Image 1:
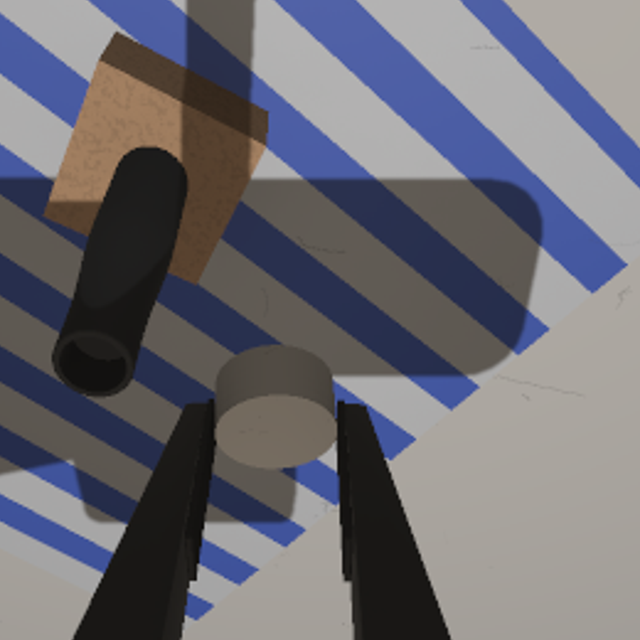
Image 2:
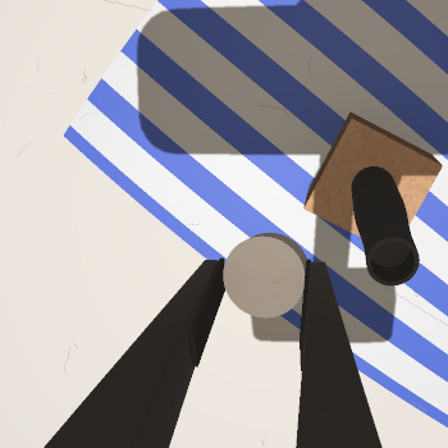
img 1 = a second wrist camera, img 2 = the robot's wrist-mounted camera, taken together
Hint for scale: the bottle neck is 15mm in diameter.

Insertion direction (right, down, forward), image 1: [0.00, -0.64, 0.77]
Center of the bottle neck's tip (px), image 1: (93, 365)
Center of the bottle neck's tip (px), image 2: (393, 262)
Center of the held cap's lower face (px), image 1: (274, 383)
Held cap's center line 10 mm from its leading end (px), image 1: (276, 428)
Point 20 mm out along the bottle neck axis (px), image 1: (70, 434)
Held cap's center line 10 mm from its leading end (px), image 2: (264, 276)
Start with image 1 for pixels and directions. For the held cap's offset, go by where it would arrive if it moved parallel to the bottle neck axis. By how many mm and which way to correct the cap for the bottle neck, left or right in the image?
32.5 mm left
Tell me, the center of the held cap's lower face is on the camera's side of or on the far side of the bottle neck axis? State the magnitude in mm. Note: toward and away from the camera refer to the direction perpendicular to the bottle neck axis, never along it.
Camera's side, 7.5 mm
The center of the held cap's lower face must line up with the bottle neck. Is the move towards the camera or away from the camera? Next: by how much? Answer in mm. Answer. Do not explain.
Away, 7.5 mm
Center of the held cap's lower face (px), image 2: (271, 270)
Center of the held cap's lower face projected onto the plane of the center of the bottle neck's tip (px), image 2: (273, 262)
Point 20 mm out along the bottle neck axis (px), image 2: (401, 293)
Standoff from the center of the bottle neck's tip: 5.9 mm
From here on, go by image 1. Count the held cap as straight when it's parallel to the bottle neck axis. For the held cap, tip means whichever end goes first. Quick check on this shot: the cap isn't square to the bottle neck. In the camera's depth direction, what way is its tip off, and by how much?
Toward the camera, 13°
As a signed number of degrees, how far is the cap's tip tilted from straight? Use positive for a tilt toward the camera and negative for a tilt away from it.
+13°
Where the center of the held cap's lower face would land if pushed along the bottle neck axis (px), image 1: (275, 365)
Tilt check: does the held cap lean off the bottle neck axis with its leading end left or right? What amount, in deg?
Left, 6 degrees
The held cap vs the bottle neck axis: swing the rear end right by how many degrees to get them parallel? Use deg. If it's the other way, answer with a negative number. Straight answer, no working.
-6
